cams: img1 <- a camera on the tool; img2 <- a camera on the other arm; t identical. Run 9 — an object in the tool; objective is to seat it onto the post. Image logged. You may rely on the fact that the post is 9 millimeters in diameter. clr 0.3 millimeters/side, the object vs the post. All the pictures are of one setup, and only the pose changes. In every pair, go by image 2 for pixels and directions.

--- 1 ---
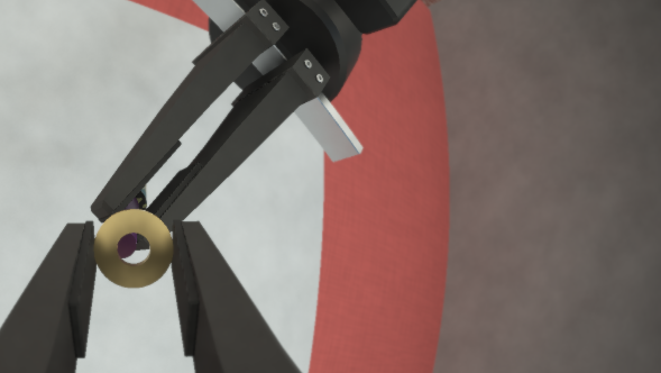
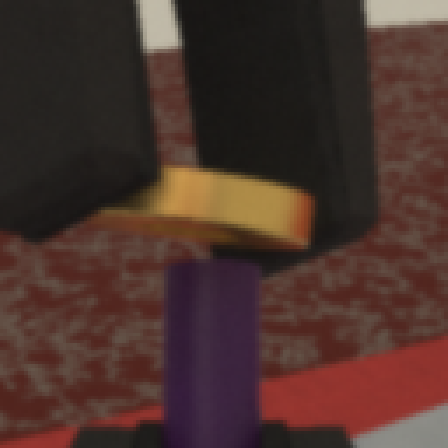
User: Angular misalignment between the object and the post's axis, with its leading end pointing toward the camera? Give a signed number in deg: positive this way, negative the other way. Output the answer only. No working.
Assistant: -9
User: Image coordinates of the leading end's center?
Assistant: (186, 231)
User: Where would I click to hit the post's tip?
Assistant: (212, 269)

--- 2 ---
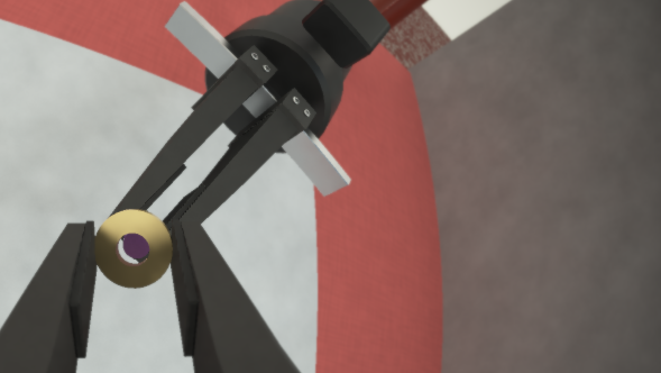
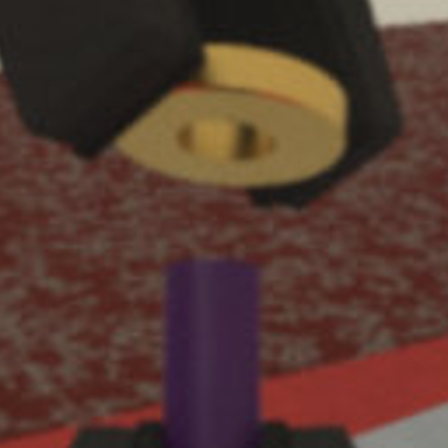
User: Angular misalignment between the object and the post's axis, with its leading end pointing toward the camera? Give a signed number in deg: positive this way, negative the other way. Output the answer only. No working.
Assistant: 6
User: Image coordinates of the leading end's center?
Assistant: (226, 141)
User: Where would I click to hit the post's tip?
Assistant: (212, 269)

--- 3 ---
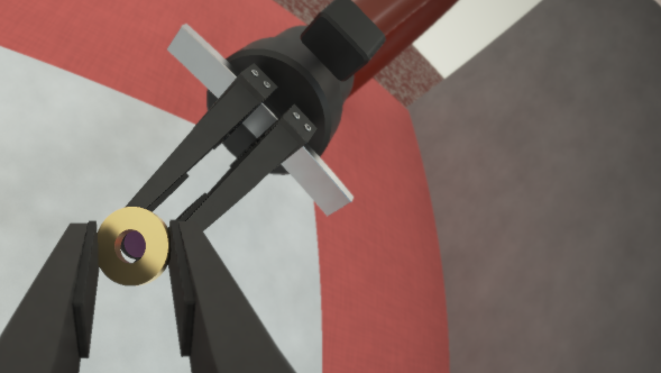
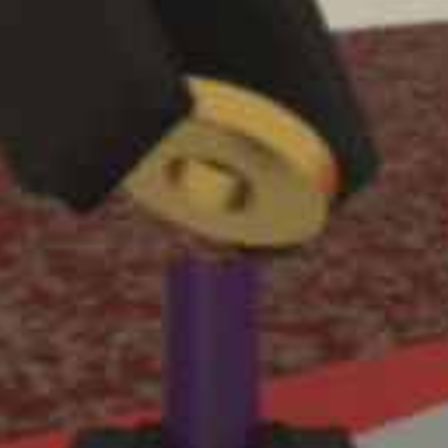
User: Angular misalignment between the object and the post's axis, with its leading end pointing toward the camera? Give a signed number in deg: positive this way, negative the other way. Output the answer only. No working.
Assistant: 13
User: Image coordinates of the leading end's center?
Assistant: (211, 185)
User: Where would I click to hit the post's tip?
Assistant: (212, 269)

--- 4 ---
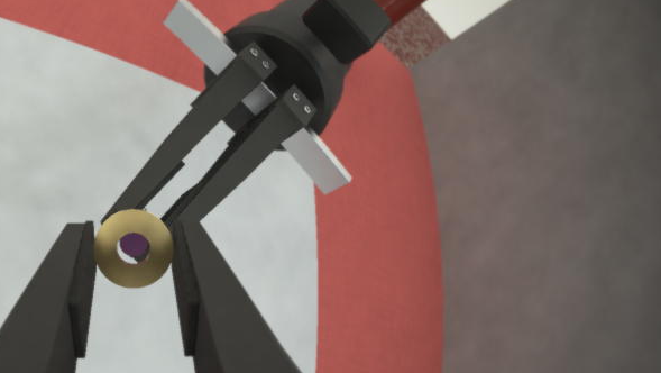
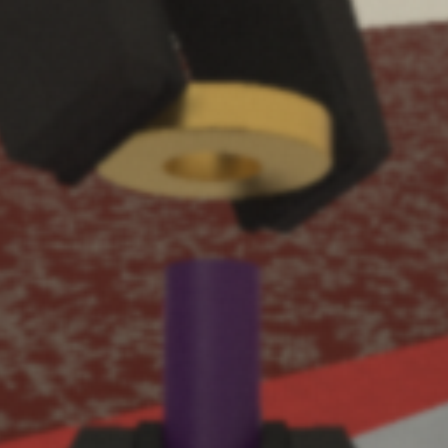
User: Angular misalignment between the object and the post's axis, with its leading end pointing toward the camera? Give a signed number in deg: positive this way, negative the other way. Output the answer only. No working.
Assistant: 0
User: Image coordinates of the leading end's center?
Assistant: (212, 167)
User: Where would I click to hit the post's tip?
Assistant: (212, 269)
